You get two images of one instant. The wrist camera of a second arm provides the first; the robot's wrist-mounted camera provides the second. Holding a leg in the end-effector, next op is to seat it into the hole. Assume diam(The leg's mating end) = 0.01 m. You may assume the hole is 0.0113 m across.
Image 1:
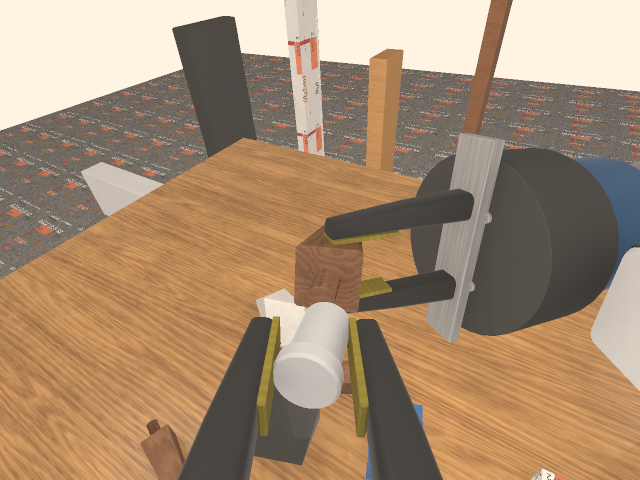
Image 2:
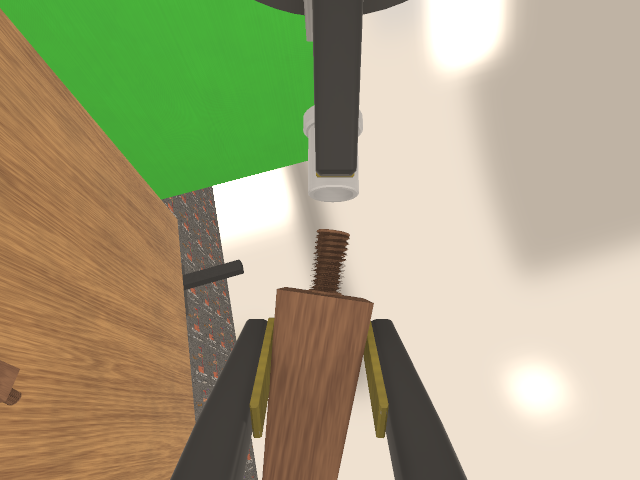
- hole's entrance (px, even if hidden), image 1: (327, 321)
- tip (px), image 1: (319, 300)
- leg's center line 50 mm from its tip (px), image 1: (337, 252)
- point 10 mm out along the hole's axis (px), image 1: (335, 302)
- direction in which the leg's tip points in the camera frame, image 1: [-0.16, 0.28, -0.95]
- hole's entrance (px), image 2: (333, 195)
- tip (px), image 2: (333, 232)
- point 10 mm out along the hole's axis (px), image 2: (333, 230)
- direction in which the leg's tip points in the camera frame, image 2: [0.14, -0.98, 0.11]
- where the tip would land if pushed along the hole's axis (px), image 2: (333, 200)
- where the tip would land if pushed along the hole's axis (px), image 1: (311, 318)

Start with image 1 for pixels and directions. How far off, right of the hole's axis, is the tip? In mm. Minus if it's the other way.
-5

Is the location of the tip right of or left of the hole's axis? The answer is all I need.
left

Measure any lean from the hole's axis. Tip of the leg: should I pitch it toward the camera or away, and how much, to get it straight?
Away, 9°

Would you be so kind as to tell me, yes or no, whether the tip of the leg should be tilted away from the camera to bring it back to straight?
Yes
